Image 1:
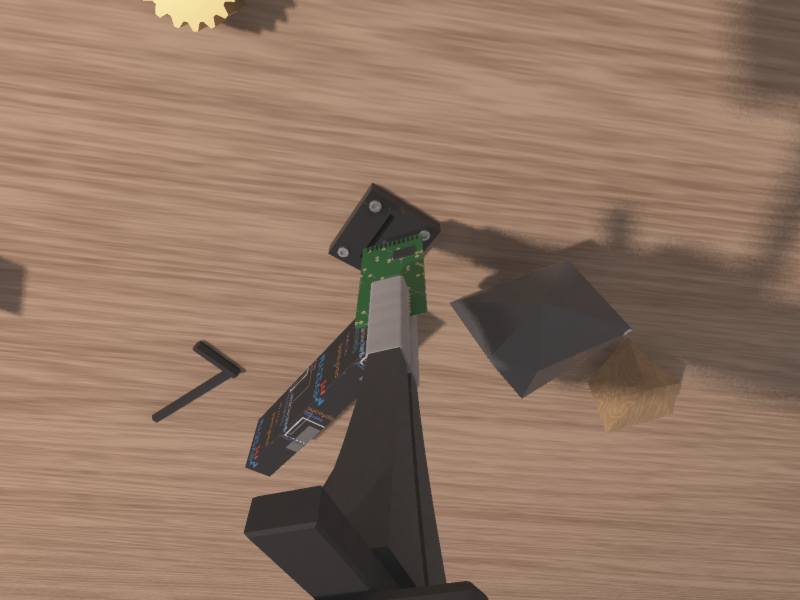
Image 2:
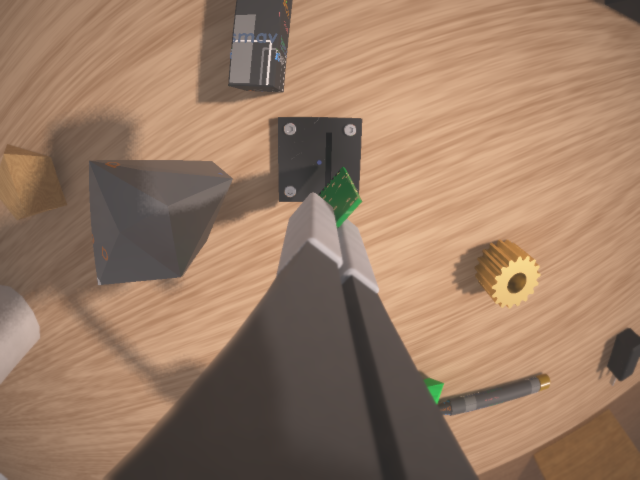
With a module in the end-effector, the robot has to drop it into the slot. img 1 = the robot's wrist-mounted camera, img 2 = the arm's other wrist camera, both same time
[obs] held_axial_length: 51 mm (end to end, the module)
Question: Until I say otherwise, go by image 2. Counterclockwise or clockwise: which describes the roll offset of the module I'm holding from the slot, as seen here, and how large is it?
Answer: Clockwise, 39°.
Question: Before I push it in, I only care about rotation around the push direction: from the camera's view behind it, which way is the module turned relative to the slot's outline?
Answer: Clockwise
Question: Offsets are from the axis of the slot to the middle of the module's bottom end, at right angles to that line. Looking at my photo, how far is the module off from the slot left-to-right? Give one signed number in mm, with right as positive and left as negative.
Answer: -3 mm
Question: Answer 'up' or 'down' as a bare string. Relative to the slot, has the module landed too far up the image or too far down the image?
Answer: down
